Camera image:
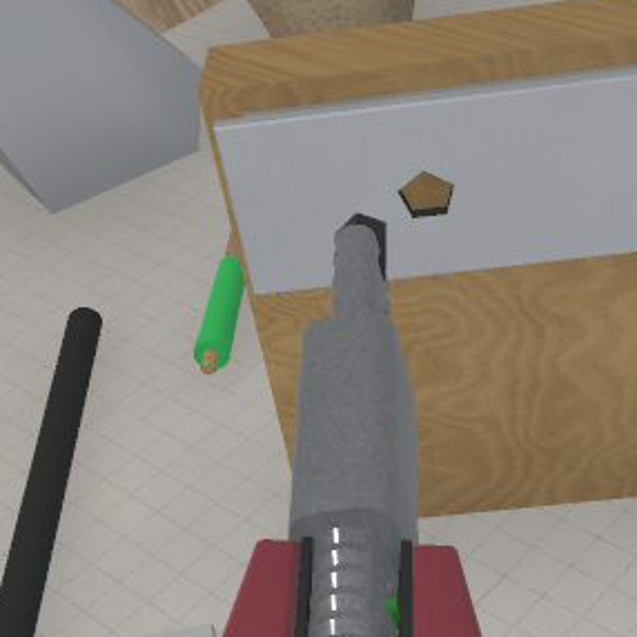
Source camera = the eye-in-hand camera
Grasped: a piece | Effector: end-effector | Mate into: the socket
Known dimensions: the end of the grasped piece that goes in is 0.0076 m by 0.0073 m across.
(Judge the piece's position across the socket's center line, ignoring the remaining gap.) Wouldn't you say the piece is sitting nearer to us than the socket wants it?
Yes
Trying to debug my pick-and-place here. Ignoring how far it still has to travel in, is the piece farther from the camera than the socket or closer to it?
Closer
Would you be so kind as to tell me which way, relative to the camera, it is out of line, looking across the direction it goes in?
Toward the camera
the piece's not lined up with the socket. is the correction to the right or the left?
to the right
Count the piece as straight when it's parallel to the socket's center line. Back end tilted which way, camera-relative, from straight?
Away from the camera.
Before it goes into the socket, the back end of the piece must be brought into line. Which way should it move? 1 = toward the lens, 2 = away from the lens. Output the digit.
1
